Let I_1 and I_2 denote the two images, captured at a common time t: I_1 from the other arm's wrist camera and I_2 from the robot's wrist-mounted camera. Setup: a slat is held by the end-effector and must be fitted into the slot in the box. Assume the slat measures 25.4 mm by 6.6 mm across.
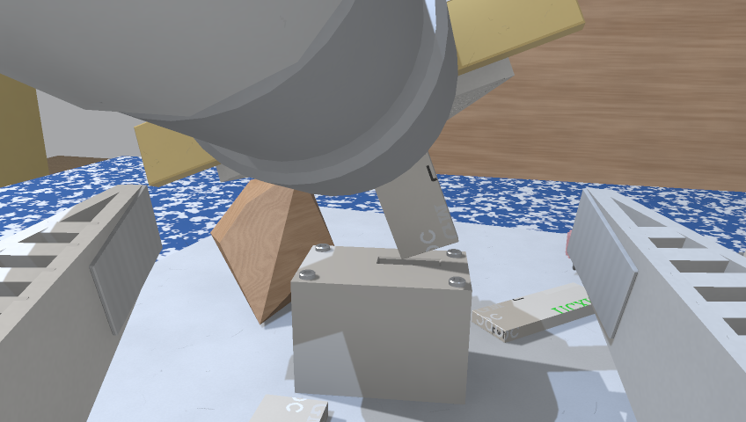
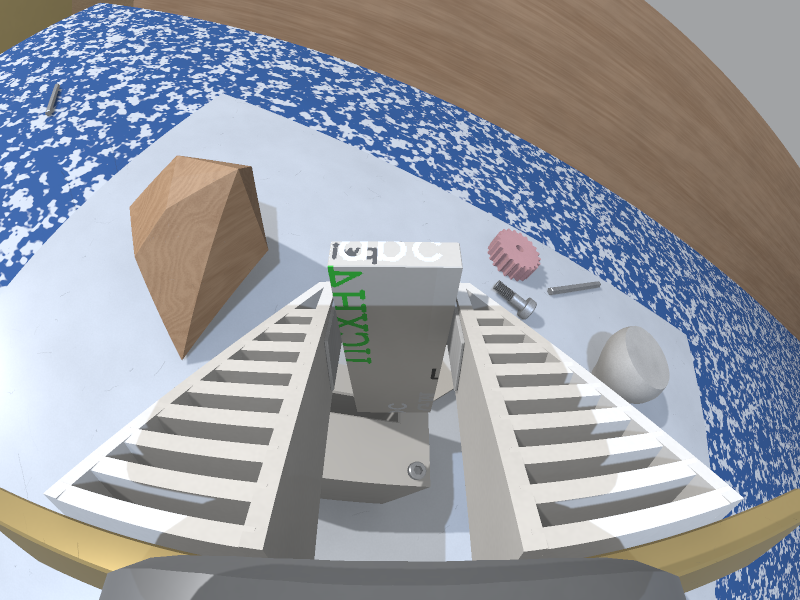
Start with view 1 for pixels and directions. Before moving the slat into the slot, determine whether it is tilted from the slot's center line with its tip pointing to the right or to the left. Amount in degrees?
21.0 degrees right
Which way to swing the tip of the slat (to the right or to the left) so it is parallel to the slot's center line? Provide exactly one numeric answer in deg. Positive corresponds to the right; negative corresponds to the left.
-21.0
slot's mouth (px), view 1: [409, 261]
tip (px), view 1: [430, 248]
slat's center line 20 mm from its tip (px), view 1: [414, 205]
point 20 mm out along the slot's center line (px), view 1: [410, 217]
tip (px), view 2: [393, 404]
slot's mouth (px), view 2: [364, 406]
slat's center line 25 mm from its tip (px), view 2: [394, 373]
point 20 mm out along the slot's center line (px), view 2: [383, 386]
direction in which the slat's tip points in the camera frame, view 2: [-0.02, 0.59, 0.81]
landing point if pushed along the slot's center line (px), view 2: [387, 409]
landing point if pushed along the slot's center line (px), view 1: [429, 262]
